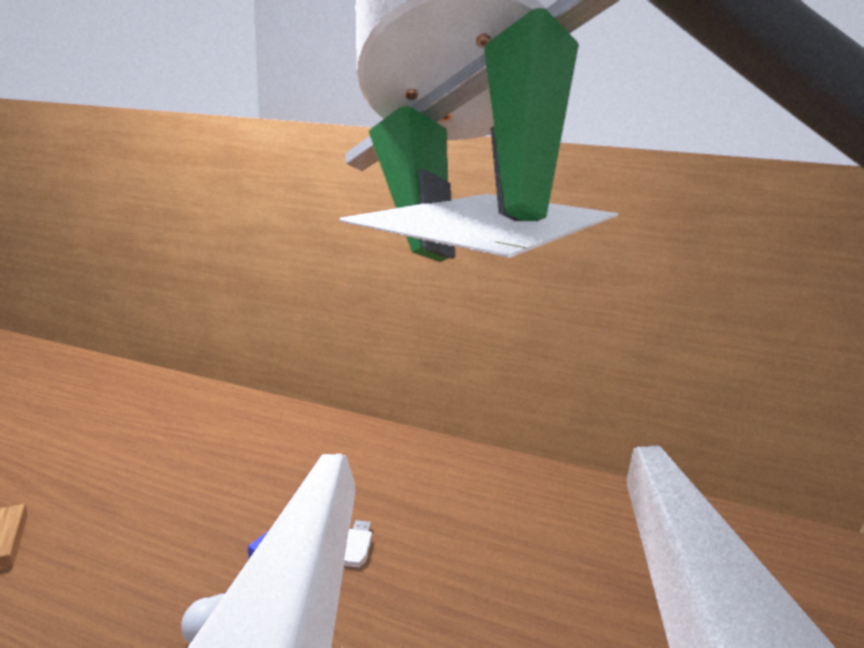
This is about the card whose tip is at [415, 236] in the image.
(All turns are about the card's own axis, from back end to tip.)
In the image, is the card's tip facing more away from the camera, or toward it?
toward
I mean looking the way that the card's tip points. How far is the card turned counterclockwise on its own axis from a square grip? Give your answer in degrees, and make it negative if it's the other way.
30
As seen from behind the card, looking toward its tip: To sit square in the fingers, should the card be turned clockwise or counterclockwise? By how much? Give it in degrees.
clockwise, 30°
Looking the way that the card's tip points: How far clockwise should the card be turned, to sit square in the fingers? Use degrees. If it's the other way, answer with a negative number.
30
